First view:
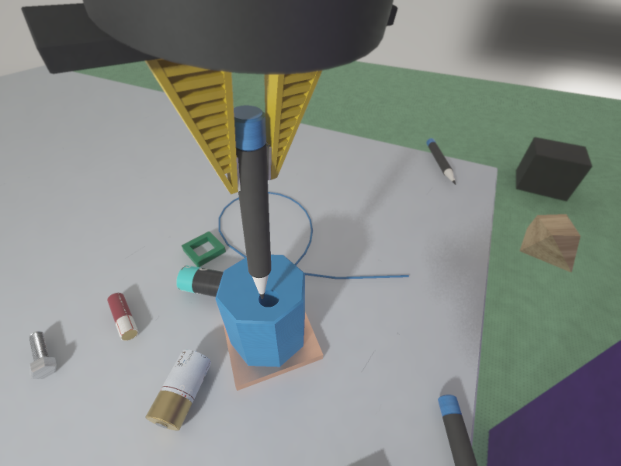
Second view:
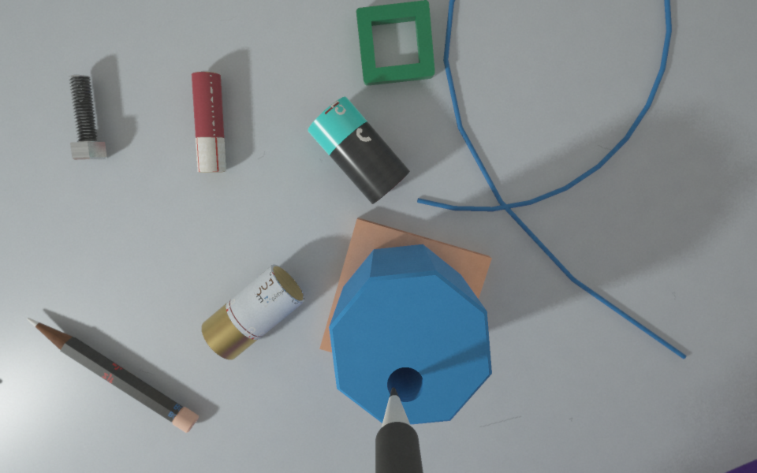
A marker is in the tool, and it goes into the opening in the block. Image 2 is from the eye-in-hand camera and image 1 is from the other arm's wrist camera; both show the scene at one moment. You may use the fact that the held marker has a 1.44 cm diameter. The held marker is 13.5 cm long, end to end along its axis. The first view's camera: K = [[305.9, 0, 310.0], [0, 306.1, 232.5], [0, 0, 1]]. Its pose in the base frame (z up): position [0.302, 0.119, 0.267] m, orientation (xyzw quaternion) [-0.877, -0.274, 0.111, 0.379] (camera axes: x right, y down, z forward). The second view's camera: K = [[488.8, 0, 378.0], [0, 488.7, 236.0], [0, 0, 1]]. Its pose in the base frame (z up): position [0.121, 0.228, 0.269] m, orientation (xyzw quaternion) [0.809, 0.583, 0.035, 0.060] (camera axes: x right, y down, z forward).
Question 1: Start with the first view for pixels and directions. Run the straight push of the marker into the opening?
No. Swing the marker's back end 2° left and 3° farther from the camera, pivoting on its leading end. Move the marker 4.6 mm right and 1.9 mm farther from the camera. Then guide it straight in.

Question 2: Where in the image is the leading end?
[262, 298]

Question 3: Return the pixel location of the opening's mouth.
[269, 298]

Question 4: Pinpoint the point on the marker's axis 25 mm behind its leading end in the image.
[260, 277]

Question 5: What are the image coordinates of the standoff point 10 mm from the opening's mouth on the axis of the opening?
[267, 290]

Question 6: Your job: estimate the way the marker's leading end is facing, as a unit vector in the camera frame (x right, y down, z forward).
[-0.07, 0.69, 0.72]

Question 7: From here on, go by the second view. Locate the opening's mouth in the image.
[405, 384]

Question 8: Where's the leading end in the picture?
[393, 388]

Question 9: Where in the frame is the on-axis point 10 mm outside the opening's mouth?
[406, 396]

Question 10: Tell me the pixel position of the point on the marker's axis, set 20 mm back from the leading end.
[395, 417]

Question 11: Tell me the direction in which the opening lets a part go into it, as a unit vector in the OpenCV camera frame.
[0.01, -0.14, 0.99]

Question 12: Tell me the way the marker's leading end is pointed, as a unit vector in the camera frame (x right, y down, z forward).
[0.00, -0.20, 0.98]

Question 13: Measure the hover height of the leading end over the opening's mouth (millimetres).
4.3

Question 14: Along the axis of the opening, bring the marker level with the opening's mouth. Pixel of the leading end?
[393, 384]

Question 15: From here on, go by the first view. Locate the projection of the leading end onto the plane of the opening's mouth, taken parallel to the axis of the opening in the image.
[262, 301]
